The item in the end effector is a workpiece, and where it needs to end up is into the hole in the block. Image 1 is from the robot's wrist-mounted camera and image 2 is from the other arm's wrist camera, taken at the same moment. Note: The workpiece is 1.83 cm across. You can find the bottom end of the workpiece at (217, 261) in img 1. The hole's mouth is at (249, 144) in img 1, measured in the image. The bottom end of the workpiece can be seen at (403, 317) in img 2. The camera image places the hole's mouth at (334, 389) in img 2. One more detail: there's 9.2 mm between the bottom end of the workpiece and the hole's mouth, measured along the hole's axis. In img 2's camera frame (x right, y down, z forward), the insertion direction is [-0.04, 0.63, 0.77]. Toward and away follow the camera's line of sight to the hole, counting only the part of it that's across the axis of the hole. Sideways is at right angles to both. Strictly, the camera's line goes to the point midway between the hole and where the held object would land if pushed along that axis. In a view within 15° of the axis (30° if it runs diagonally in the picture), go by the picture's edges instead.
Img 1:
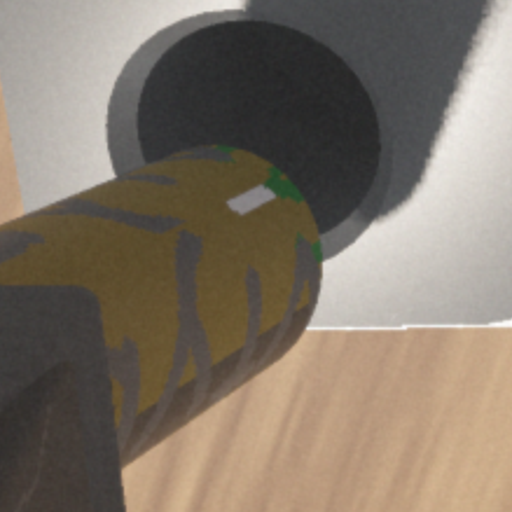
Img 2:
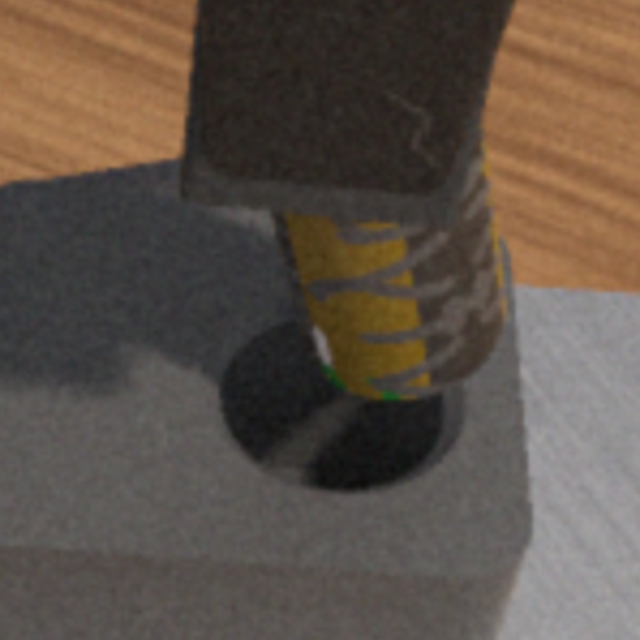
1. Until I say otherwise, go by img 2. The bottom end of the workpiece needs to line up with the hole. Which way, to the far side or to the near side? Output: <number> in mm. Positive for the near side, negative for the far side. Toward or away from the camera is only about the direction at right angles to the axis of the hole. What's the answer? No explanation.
2

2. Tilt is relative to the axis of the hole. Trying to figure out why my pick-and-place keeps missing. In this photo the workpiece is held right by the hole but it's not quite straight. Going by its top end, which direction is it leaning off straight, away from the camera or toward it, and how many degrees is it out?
Toward the camera, 9°
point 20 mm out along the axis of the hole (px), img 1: (121, 285)
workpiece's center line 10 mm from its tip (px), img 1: (135, 306)
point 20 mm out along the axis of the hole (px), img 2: (363, 238)
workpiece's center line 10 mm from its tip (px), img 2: (390, 249)
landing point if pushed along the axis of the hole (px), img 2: (388, 384)
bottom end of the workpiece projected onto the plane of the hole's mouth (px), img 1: (269, 198)

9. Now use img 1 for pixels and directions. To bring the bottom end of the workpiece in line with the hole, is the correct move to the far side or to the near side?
near side

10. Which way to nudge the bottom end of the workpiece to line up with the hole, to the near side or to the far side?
near side

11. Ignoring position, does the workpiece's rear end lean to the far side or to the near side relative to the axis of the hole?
near side
